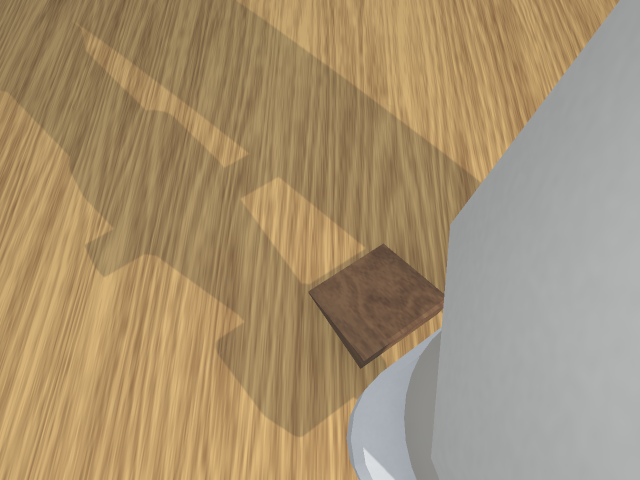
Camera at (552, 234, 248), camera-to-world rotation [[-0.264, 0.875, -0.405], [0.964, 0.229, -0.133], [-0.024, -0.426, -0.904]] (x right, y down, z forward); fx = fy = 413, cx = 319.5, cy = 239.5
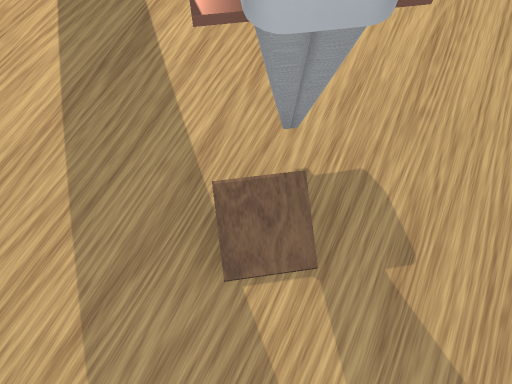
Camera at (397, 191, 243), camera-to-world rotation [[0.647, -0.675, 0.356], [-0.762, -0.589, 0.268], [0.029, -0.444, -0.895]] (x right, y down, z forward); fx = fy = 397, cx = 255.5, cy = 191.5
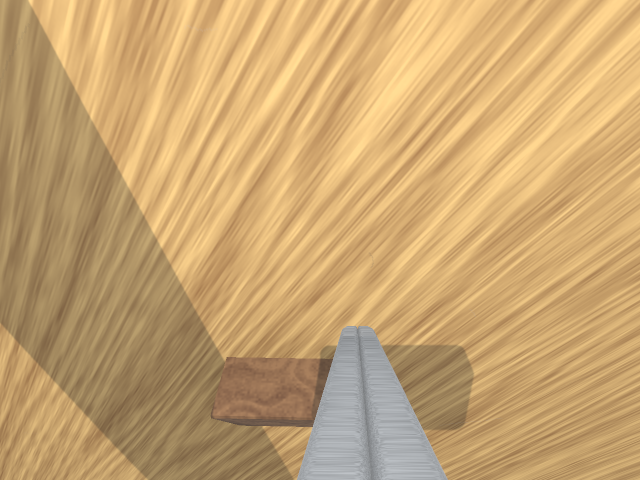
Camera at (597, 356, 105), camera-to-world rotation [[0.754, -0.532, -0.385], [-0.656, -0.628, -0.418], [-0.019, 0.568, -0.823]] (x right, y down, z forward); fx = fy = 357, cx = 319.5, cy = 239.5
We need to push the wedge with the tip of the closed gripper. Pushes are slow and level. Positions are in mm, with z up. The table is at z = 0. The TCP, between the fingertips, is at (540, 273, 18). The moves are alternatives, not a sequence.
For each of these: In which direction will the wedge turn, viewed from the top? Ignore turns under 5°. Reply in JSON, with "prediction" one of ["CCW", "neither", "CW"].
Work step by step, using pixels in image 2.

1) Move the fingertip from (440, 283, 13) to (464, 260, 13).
Center of mass: (262, 217)
Path: (176, 223) to (230, 218)
The line of the push goes through the center of mass.
That leaves almost no lever to turn it.
Answer: {"prediction": "neither"}

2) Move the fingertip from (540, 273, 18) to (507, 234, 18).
Center of mass: (262, 217)
Path: (289, 126) to (306, 191)
Looking along the push, its line passes 29 mm left of the center of mass.
Pushing on the left turns it clockwise.
Answer: {"prediction": "CW"}

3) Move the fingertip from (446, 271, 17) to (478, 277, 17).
Center of mass: (262, 217)
Path: (197, 225) to (225, 183)
Looking along the push, its line passes 31 mm left of the center of mass.
Pushing on the left turns it clockwise.
Answer: {"prediction": "CW"}
